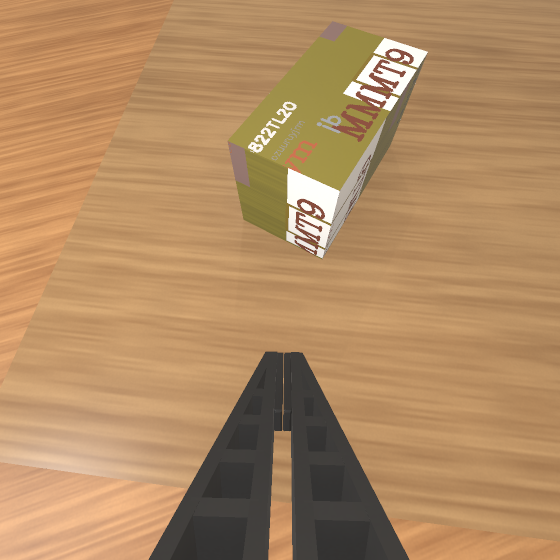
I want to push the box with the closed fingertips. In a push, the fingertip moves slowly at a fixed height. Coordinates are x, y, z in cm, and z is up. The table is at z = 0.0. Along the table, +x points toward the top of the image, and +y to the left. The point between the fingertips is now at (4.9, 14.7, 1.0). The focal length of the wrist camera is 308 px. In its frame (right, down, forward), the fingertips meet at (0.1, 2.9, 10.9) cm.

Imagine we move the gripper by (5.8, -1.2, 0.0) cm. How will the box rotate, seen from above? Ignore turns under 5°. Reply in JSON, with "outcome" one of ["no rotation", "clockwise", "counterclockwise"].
{"outcome": "no rotation"}

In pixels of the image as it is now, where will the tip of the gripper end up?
(311, 222)

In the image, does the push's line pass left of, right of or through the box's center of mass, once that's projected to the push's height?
Through it
